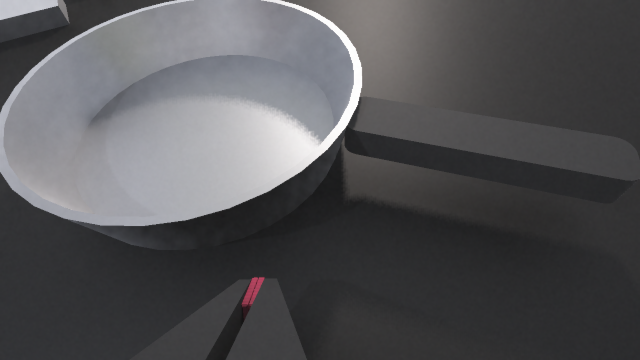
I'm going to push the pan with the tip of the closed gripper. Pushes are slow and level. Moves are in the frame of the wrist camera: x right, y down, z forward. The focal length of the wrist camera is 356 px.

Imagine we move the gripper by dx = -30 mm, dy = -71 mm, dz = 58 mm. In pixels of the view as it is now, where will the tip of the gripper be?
[218, 111]

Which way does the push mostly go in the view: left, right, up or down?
up

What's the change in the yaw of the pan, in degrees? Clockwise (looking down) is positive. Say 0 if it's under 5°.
0

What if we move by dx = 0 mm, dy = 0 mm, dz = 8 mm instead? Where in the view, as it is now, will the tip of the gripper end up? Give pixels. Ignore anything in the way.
[264, 288]
